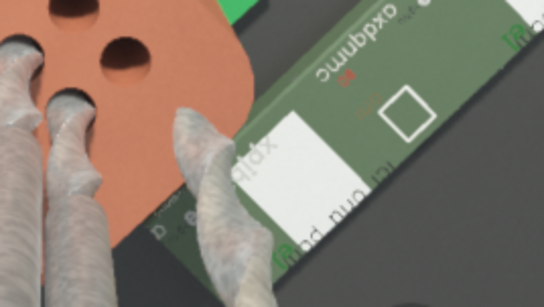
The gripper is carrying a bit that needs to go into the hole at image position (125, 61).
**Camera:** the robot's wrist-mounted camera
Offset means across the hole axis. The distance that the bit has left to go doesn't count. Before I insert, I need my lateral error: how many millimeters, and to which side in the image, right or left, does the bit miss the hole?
7.1 mm, right

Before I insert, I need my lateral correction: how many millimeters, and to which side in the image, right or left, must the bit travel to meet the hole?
7.1 mm, left

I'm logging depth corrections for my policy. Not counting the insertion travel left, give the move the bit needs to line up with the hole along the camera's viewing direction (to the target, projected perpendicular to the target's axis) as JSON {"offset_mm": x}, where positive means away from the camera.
{"offset_mm": -2.2}

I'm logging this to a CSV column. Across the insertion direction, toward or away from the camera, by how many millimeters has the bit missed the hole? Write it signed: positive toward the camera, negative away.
-2.2

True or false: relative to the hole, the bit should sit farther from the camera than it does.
False
